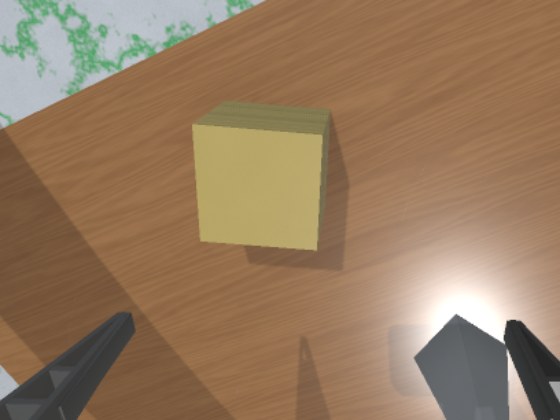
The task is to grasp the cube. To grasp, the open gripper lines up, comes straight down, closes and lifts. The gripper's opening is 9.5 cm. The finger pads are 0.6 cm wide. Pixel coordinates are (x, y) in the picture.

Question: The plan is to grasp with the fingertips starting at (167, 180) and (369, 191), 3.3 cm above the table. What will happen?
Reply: It's held firmly, and lifts cleanly.
